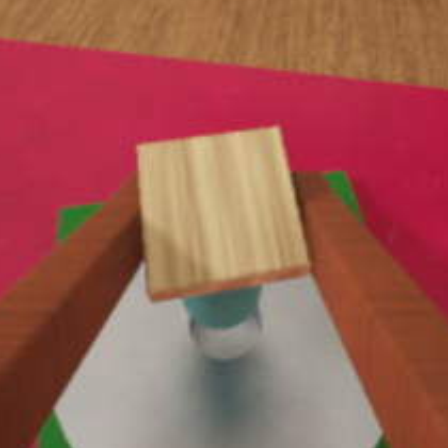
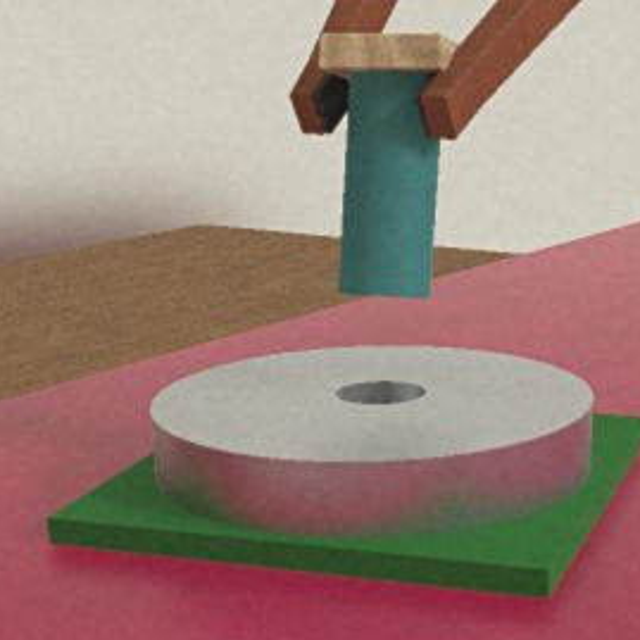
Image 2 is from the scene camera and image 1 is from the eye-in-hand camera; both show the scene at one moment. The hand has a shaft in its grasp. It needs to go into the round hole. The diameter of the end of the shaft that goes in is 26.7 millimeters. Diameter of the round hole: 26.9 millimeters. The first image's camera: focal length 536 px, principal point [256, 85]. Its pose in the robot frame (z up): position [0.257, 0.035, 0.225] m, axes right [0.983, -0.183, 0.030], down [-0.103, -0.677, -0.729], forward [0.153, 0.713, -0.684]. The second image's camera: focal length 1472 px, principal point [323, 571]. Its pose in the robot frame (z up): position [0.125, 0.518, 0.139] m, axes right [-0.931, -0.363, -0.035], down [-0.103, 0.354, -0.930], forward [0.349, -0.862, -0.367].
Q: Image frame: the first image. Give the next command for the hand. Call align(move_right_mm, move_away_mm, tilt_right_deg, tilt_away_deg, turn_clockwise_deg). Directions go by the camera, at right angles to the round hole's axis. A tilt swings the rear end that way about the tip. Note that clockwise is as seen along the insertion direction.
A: align(1.3, 0.8, 0, 12, 0)
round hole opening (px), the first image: [225, 320]
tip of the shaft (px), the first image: [221, 285]
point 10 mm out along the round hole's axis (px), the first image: [225, 308]
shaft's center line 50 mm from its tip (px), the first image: [219, 232]
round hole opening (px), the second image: [380, 392]
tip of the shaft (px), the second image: [383, 296]
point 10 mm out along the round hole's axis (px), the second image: [379, 359]
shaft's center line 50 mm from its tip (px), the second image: [394, 116]
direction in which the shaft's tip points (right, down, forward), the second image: [-0.06, 0.98, 0.19]
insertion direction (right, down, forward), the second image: [0.04, 0.93, 0.37]
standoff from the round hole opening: 28 mm
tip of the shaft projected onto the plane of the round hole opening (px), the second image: [385, 392]
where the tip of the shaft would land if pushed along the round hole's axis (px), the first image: [222, 322]
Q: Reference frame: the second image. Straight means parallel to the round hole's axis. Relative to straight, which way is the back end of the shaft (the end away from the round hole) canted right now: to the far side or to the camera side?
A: Far side
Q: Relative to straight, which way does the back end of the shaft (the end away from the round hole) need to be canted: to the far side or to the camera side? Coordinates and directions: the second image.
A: Camera side
